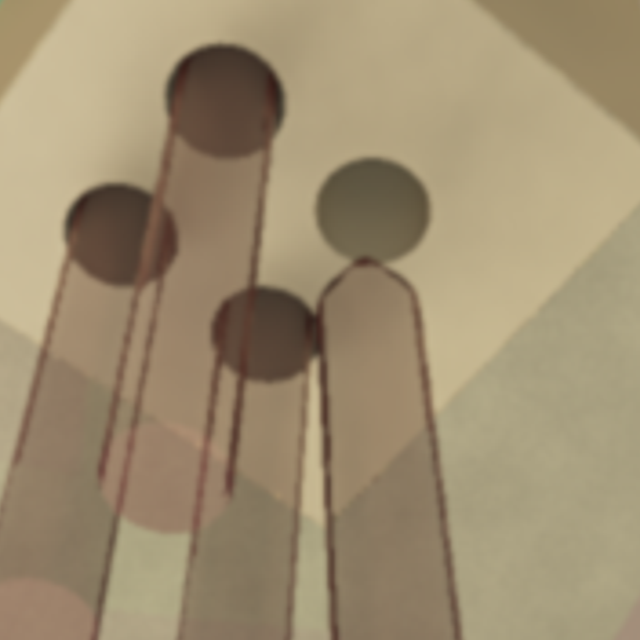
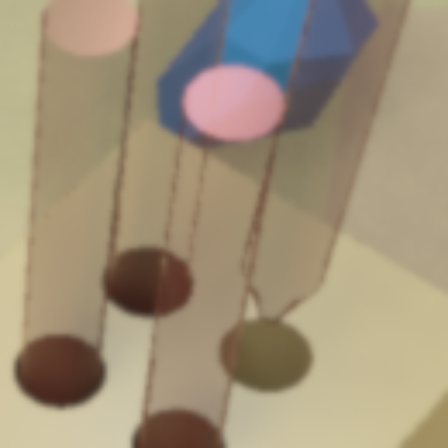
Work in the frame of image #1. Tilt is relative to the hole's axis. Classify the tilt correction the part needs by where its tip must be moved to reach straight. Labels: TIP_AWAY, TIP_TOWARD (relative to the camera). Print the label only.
TIP_TOWARD

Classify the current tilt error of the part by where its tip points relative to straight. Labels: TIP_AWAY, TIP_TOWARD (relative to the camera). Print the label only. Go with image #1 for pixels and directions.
TIP_AWAY

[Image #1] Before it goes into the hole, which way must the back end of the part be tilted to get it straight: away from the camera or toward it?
The back end must be tilted 2° away from the camera.

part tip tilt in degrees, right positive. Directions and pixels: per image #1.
-3

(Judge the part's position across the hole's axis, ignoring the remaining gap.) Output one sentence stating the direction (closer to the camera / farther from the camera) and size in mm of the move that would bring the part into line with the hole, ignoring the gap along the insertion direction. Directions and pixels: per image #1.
Move it 0.9 mm closer to the camera.

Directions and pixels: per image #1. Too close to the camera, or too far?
Too far.

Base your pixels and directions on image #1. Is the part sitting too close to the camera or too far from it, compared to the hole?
Too far
